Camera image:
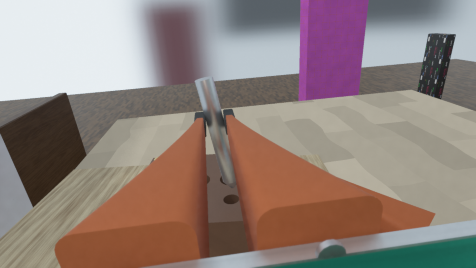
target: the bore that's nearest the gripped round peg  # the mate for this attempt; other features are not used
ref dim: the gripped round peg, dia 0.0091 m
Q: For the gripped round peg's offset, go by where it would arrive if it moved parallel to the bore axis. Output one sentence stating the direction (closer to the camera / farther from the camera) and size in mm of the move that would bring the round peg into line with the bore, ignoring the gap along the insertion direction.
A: Move it 1.9 mm farther from the camera.
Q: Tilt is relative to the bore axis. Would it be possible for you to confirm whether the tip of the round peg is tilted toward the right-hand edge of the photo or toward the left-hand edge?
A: It is tilted toward the right-hand edge.
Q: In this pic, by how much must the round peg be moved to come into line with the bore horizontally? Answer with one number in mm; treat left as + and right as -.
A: +1.6 mm
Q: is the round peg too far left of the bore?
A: no
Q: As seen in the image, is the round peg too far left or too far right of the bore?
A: Too far right
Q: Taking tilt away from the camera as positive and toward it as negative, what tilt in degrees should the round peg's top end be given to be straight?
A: -2°
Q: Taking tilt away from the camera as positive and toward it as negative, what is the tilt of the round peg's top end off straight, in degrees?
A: +2°
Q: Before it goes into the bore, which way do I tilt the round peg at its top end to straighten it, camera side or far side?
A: Camera side
